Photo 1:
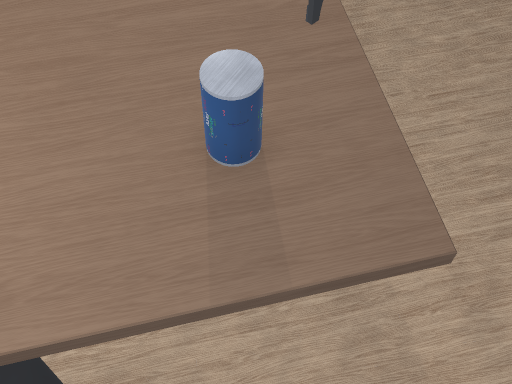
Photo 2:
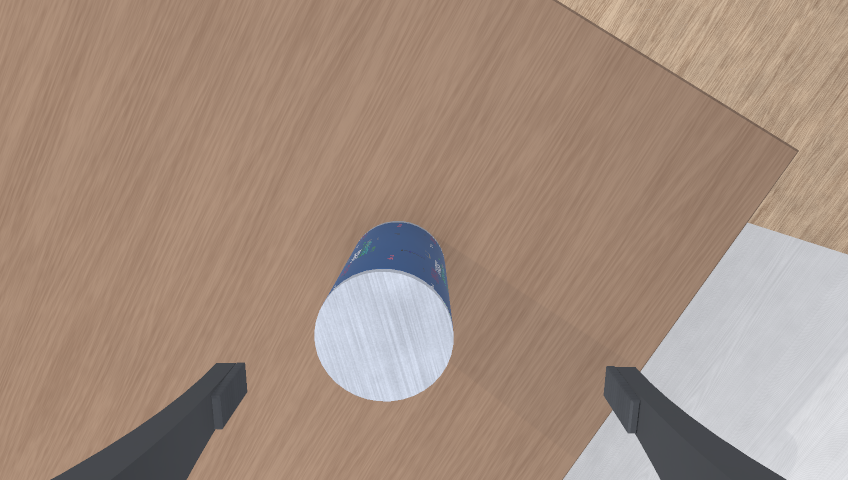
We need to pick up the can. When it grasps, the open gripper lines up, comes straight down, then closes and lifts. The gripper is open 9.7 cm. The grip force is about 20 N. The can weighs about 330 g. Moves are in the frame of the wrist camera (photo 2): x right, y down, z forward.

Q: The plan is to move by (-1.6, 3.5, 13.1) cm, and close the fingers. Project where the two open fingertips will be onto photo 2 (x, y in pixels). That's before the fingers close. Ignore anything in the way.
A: (302, 377) and (486, 379)

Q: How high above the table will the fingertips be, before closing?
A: 10.1 cm

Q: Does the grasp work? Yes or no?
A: No

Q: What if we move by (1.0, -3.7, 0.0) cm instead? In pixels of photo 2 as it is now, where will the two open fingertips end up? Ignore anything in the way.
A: (283, 240) and (641, 243)

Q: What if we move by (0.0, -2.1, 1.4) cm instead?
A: (262, 293) and (588, 296)

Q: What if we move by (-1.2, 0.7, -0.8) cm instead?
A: (189, 410) and (567, 414)

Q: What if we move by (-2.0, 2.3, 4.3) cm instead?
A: (233, 408) and (506, 411)
